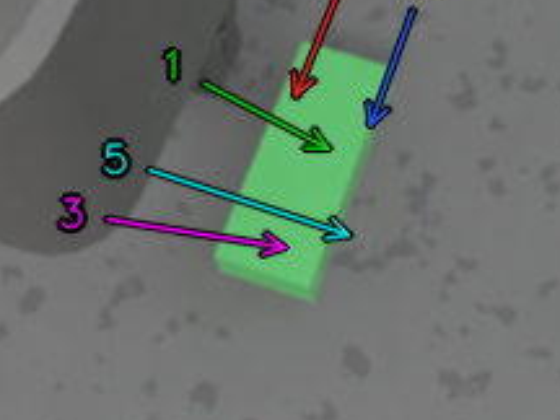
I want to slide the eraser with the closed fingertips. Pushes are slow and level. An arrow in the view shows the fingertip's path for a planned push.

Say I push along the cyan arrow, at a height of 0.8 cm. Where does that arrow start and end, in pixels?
From (148, 169) to (348, 234)

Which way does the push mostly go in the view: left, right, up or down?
right

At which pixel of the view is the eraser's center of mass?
(308, 167)

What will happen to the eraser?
It slides, and turns counterclockwise by about 50° (seen from above).
